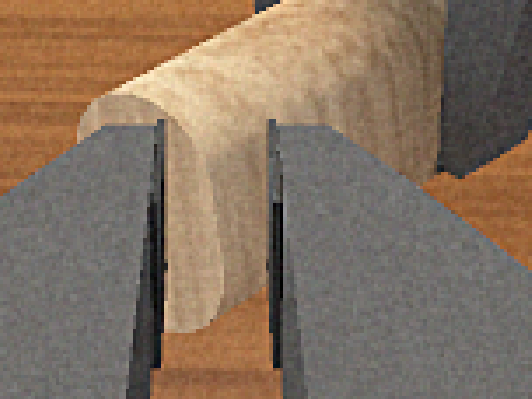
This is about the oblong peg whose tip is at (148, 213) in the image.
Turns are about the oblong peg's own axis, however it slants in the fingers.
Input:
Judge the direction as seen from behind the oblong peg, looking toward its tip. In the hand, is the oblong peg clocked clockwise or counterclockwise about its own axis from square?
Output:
clockwise
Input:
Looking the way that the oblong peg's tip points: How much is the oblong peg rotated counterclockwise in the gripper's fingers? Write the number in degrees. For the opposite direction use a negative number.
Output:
-12
